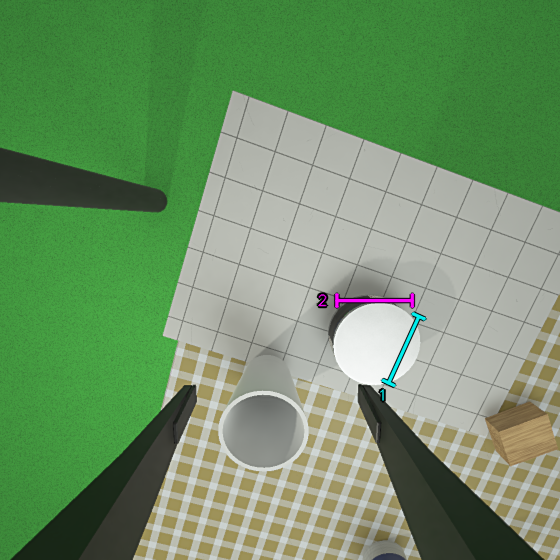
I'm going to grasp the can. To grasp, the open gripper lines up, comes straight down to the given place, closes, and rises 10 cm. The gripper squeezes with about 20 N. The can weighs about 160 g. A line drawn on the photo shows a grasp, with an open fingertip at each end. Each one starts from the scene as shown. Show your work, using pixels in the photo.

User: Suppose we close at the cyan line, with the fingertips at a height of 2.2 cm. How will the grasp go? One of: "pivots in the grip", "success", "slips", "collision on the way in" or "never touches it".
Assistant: Open fingertips: (388, 382) and (418, 316)
Way in: clear.
The fingers overlap it by 1.3 cm from their tips.
They meet a corner or a slope.
That's too steep for friction to hold.
Answer: slips

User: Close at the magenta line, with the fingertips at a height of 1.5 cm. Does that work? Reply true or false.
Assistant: Open fingertips: (336, 300) and (412, 300)
Way in: clear.
The fingers overlap it by 2.0 cm from their tips.
They only catch its edge, so the first finger pushes it aside.
Answer: false
